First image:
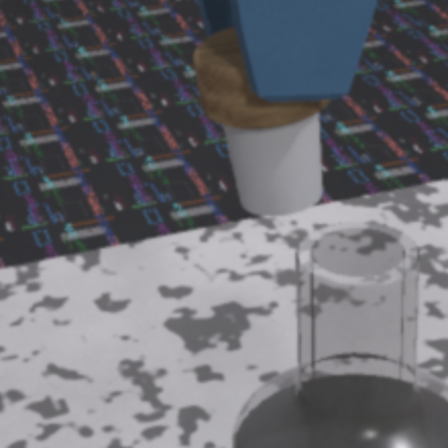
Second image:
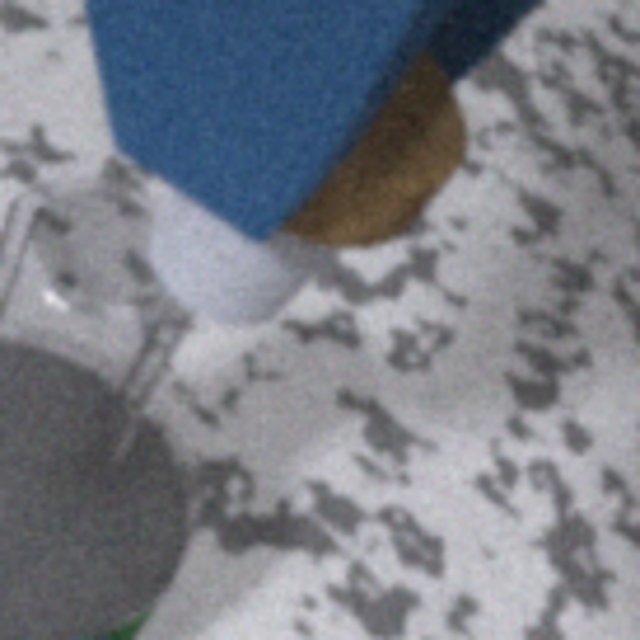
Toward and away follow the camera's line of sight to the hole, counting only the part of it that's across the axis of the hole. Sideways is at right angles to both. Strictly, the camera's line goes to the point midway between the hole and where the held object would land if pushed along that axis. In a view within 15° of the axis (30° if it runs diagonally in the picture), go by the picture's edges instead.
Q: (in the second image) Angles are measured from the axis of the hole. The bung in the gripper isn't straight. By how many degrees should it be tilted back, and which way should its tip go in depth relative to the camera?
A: 4°, tip toward the camera

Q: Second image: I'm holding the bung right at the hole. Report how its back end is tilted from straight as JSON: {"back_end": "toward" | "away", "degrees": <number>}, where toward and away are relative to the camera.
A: {"back_end": "toward", "degrees": 4}

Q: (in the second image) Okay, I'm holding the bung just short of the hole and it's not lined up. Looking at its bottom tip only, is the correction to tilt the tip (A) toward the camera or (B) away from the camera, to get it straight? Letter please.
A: A

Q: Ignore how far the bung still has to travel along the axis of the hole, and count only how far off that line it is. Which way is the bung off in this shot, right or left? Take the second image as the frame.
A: It's off to the right.

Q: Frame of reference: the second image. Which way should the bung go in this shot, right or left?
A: It should go left.

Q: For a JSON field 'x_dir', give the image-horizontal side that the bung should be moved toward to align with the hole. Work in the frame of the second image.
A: left

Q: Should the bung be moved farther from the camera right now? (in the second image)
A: Yes

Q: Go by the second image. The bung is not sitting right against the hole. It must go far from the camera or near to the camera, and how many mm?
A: Far from the camera, by 8.9 mm.

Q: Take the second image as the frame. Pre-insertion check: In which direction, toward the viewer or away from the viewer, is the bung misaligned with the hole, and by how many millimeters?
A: Toward the viewer, 8.9 mm

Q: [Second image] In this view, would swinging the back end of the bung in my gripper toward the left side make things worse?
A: No
